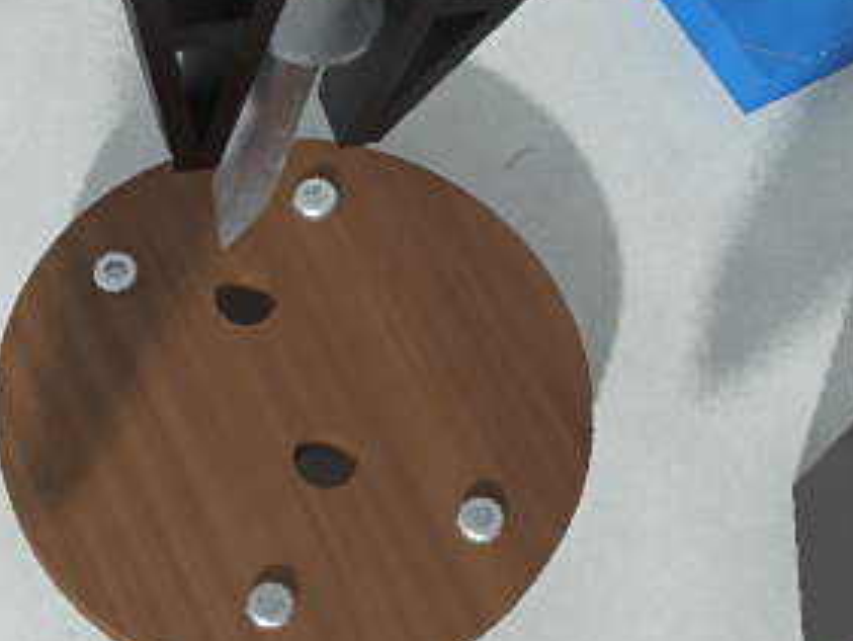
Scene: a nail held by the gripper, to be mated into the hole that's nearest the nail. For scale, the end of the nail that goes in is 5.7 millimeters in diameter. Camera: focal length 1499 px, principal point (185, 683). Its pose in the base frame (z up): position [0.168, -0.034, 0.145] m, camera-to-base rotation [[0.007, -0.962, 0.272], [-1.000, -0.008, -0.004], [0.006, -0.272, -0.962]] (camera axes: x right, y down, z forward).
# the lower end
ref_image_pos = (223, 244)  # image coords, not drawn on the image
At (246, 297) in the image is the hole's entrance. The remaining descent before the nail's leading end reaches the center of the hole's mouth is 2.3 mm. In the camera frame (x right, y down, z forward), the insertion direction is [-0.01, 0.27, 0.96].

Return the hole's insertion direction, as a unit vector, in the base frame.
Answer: [0.00, 0.00, -1.00]

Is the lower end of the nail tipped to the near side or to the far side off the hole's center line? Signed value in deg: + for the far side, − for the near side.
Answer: -4.2

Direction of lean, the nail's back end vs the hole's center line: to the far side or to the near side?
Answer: Far side
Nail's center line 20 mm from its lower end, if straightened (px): (231, 116)
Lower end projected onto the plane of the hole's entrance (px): (223, 257)

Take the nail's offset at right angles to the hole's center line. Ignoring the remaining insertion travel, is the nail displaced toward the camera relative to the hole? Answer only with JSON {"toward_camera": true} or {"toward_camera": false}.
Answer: {"toward_camera": false}

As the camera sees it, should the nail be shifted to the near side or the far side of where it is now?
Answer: the near side
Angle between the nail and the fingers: 0.0 deg

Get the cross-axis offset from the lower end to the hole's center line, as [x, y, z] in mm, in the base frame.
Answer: [-4.5, -2.3, 0.0]
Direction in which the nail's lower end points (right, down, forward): [-0.18, 0.32, 0.93]
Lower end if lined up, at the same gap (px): (247, 284)

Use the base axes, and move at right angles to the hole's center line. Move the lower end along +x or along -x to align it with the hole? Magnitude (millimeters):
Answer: -x, 4 mm

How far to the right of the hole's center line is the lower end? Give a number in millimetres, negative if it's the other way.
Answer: -3

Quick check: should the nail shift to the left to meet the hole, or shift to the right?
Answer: It should shift to the right.
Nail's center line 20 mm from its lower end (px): (270, 107)

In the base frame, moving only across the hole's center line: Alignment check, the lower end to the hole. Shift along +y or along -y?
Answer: -y

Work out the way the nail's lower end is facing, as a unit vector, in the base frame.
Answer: [-0.06, 0.17, -0.98]
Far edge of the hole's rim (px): (247, 269)
